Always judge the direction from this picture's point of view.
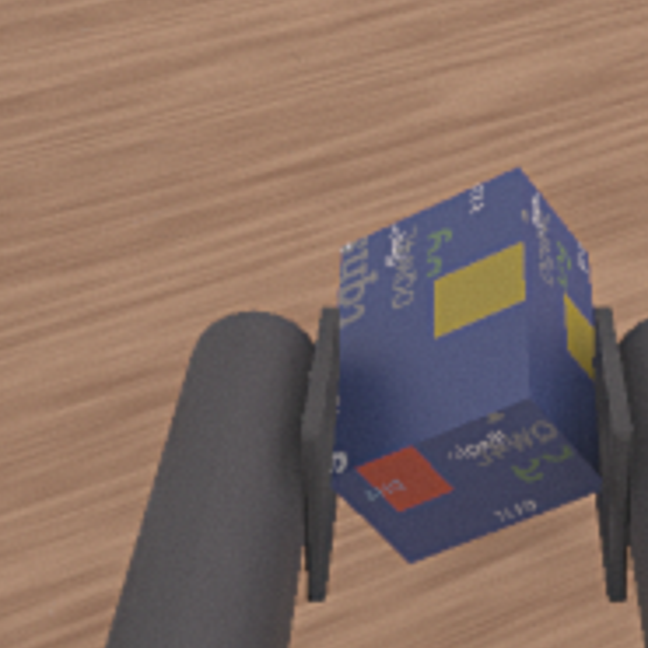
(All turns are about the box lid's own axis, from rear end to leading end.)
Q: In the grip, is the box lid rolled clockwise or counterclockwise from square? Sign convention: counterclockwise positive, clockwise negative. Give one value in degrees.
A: +31
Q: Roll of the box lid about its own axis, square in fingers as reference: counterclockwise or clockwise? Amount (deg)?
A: Counterclockwise, 31°
